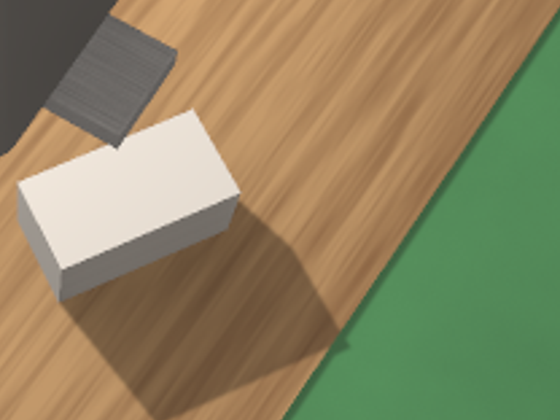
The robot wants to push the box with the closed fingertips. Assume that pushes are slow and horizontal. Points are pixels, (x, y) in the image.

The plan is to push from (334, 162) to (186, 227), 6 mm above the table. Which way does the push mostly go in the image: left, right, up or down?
left

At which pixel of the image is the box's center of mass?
(125, 206)

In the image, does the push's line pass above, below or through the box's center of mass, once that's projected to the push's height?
Below it

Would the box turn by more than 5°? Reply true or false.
true
